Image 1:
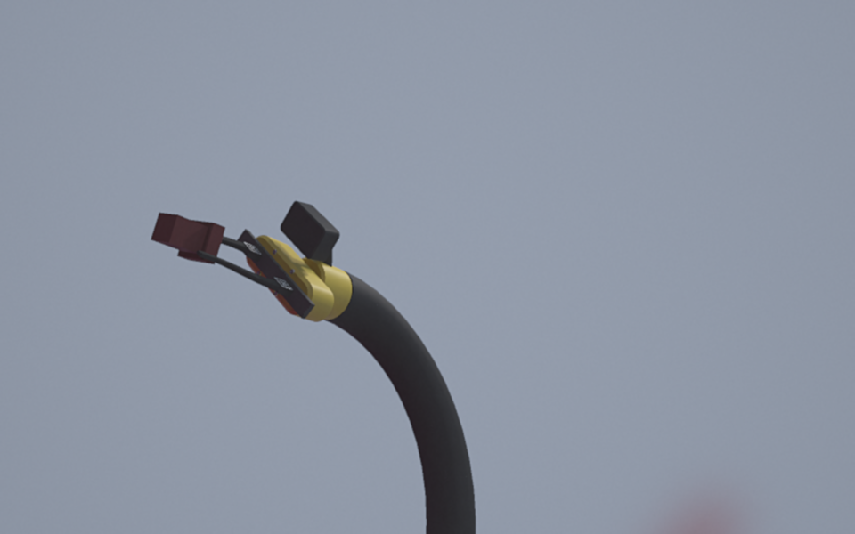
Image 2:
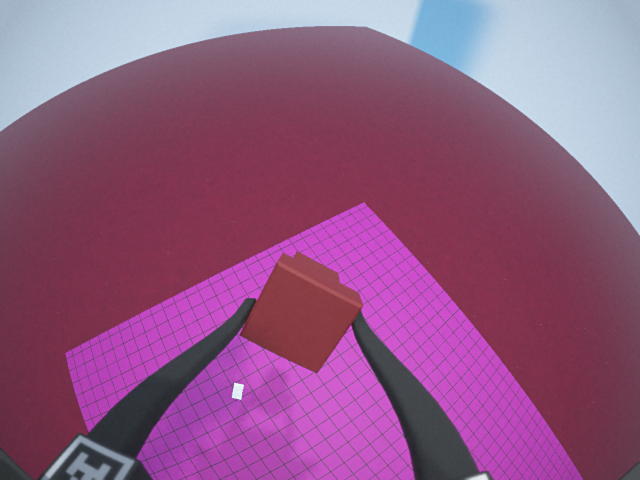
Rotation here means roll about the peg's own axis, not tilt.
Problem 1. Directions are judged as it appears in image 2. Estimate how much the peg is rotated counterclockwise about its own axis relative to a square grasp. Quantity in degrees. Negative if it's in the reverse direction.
-28.8
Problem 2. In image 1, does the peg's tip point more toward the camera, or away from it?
toward
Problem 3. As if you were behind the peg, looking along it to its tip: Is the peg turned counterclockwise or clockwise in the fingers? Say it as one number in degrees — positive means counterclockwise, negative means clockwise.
-28.8
